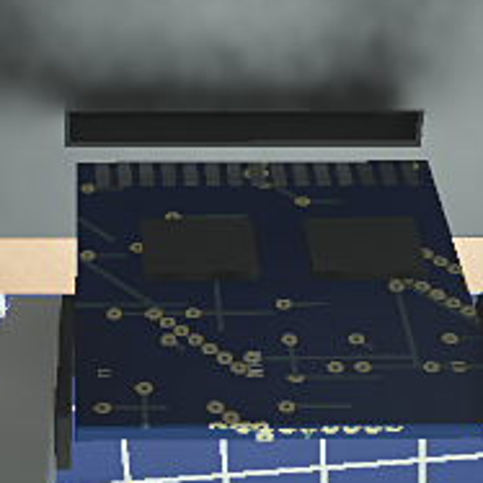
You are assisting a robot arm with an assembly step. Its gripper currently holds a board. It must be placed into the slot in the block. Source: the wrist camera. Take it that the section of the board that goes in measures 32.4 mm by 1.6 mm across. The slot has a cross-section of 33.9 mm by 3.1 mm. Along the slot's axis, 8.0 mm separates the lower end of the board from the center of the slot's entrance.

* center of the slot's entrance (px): [243, 129]
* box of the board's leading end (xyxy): [76, 159, 427, 175]
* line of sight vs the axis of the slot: 27°
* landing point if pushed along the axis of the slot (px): [243, 129]
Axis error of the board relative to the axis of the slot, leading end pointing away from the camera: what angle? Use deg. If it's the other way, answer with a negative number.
-8
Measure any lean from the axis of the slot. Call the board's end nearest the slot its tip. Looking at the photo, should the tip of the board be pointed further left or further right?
It should be pointed further left.
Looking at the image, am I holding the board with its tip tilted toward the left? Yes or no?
No
